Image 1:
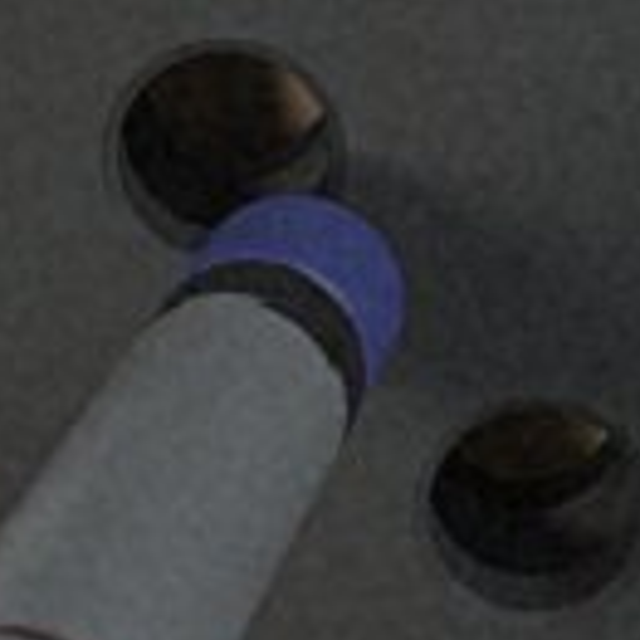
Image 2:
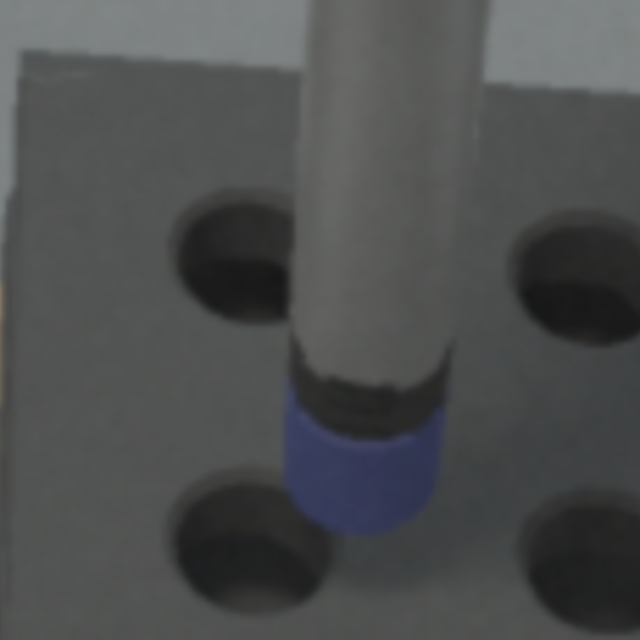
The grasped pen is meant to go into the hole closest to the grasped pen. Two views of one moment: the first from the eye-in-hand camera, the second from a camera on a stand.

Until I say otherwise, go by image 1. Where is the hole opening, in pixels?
(223, 159)
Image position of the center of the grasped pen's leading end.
(299, 294)
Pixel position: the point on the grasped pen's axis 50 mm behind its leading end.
(114, 593)
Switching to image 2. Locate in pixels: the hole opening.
(254, 542)
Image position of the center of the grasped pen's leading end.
(360, 472)
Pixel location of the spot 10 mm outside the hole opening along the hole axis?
(269, 464)
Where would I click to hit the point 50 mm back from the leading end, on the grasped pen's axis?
(392, 79)
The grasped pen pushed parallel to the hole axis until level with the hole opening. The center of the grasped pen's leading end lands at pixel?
(343, 546)
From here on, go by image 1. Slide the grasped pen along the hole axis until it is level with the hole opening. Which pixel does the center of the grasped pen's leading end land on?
(303, 249)
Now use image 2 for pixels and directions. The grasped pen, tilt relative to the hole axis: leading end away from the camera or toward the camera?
Away
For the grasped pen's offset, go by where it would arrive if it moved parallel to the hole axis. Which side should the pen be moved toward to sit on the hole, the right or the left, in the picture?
left
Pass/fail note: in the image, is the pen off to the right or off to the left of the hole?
Off to the right
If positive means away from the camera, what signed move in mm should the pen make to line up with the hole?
-1.2 mm
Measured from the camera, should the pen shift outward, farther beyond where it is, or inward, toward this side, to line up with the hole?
Inward
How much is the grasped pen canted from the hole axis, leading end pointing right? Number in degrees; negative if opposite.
4
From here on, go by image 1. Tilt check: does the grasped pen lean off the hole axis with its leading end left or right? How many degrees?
Right, 8°
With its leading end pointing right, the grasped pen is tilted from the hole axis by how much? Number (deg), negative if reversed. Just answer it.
8
